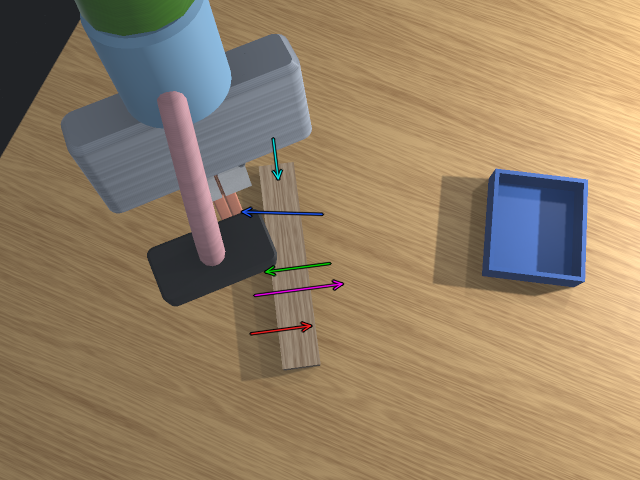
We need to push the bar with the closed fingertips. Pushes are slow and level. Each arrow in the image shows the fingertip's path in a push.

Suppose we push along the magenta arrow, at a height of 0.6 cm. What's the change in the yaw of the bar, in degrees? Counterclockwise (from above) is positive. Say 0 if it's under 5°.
38
